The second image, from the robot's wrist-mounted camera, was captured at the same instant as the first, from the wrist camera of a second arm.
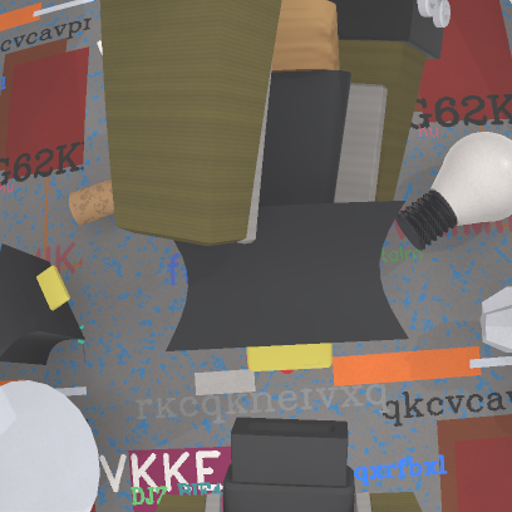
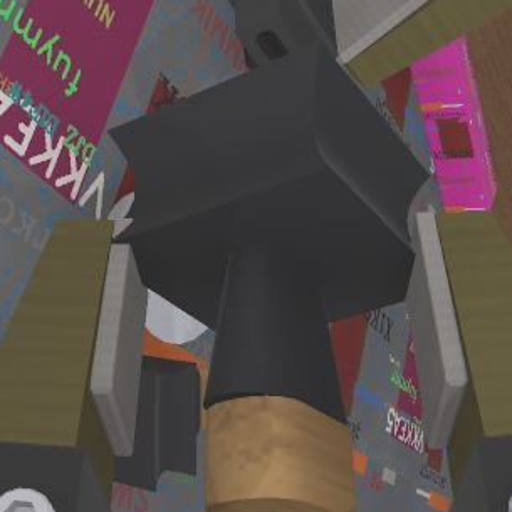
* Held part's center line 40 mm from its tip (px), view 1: [277, 111]
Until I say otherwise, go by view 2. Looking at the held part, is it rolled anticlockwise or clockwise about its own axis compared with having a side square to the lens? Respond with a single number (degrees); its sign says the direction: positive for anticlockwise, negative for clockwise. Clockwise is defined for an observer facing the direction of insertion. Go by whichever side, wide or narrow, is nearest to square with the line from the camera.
31
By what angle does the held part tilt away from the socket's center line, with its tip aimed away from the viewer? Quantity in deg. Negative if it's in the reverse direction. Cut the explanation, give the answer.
-5
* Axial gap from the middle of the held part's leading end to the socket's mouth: 0.0093 m
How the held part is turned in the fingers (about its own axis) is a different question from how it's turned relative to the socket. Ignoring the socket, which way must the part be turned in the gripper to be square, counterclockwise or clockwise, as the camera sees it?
It must be turned clockwise in the gripper.
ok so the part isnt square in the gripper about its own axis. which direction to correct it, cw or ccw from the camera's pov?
cw
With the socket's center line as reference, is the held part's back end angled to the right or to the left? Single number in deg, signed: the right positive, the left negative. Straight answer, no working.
0
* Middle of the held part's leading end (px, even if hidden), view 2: [273, 115]
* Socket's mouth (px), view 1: [290, 427]
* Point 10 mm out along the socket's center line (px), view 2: [287, 112]
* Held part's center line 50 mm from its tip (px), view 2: [282, 464]
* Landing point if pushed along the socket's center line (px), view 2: [272, 71]
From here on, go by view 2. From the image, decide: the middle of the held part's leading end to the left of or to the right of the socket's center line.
Left
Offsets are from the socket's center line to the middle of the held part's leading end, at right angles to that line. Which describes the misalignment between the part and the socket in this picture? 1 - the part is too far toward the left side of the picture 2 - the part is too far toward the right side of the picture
1
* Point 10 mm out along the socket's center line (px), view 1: [291, 367]
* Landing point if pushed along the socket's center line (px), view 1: [289, 422]
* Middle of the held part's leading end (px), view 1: [290, 367]
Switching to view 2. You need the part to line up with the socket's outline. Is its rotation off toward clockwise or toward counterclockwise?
It's off toward counterclockwise.
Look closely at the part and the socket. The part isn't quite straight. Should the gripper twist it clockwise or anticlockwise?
clockwise
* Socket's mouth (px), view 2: [285, 64]
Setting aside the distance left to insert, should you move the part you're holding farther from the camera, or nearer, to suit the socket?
Nearer
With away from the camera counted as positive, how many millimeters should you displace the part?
-1.3 mm
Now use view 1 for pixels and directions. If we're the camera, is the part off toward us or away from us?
away from us
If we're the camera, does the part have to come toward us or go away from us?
toward us
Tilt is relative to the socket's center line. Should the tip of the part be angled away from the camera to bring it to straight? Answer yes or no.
yes
